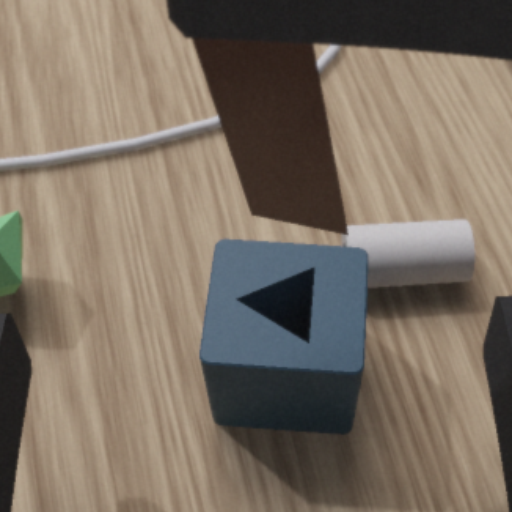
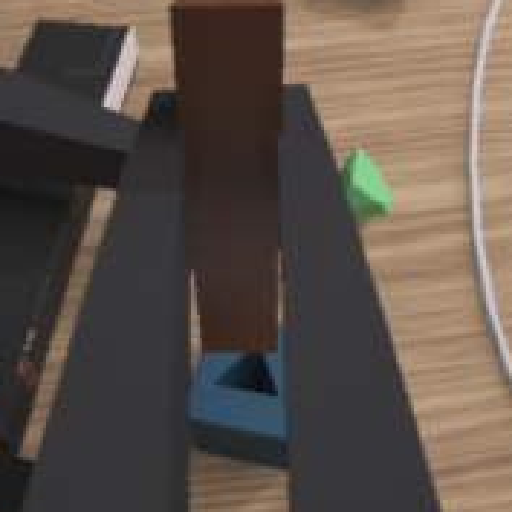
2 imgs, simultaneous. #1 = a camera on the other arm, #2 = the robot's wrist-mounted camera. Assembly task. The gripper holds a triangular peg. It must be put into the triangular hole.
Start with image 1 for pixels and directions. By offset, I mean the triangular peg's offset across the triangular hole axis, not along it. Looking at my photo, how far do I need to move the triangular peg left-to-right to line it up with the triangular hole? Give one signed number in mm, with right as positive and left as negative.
-3.6 mm
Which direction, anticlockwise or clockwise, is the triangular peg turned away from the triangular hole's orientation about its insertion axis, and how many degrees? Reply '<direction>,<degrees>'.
anticlockwise,14
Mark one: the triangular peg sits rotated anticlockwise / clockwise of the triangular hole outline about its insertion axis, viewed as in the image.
anticlockwise
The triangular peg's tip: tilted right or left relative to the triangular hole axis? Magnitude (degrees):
Right, 9°
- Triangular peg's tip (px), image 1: [309, 201]
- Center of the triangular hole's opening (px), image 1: [286, 302]
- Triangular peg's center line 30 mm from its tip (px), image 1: [276, 64]
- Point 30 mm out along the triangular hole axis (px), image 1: [286, 209]
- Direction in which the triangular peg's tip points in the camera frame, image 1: [0.16, 0.45, 0.88]
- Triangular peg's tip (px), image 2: [239, 334]
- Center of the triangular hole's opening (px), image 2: [250, 373]
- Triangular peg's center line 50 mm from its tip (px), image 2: [233, 178]
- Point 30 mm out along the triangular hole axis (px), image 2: [245, 325]
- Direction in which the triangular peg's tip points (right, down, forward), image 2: [0.00, 0.72, 0.69]
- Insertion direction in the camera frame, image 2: [0.03, 0.60, 0.80]
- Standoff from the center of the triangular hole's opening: 32.7 mm
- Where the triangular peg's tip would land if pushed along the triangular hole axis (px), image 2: [246, 385]
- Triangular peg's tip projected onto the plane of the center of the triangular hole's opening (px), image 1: [305, 305]
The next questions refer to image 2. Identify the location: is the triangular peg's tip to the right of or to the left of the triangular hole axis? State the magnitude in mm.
Left, 1.5 mm
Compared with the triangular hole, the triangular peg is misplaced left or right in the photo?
Left
